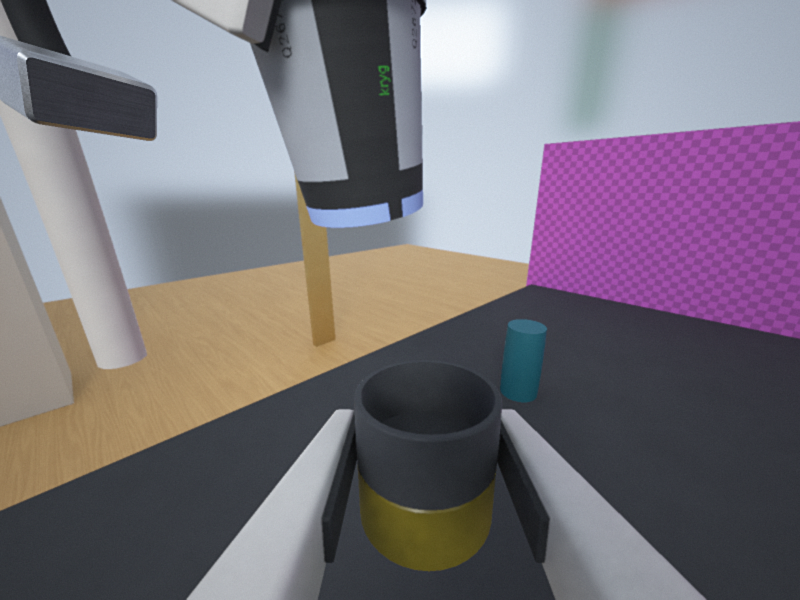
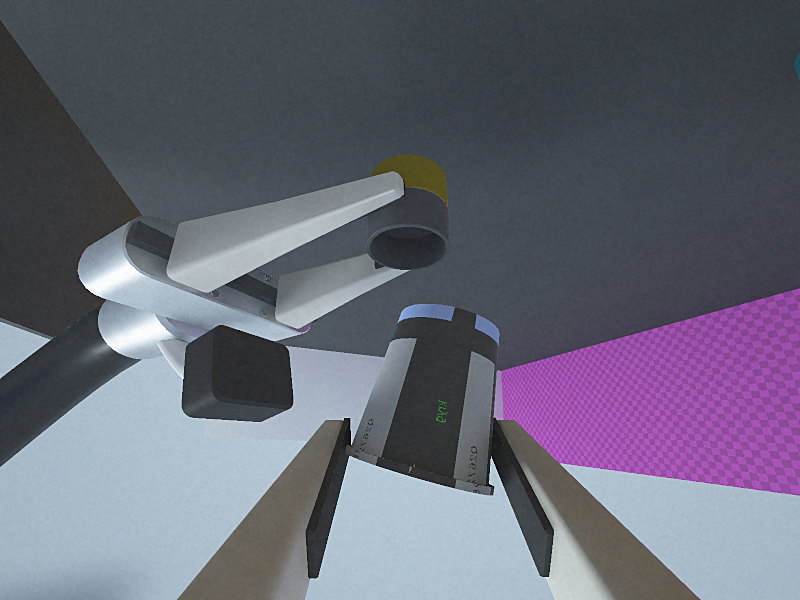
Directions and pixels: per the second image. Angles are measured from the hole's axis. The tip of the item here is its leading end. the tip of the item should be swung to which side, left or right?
left
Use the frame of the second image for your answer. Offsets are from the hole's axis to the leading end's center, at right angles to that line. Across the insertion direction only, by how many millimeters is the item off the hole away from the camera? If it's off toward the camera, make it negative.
-26 mm
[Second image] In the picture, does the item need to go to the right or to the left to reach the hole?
It needs to go to the left.
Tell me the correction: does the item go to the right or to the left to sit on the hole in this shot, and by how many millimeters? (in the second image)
To the left, 16 millimeters
